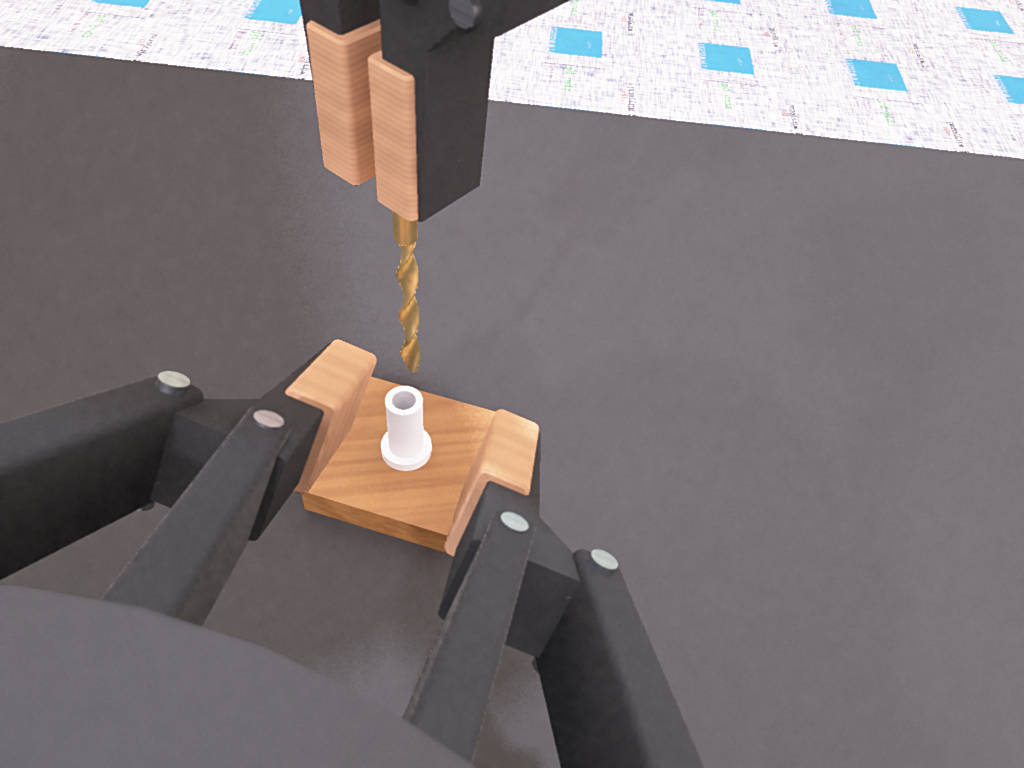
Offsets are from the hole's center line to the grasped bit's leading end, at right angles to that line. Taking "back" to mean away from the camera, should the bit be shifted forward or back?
forward

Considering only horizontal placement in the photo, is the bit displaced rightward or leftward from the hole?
It's displaced rightward.

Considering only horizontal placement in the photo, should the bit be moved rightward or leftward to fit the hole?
It should be moved leftward.
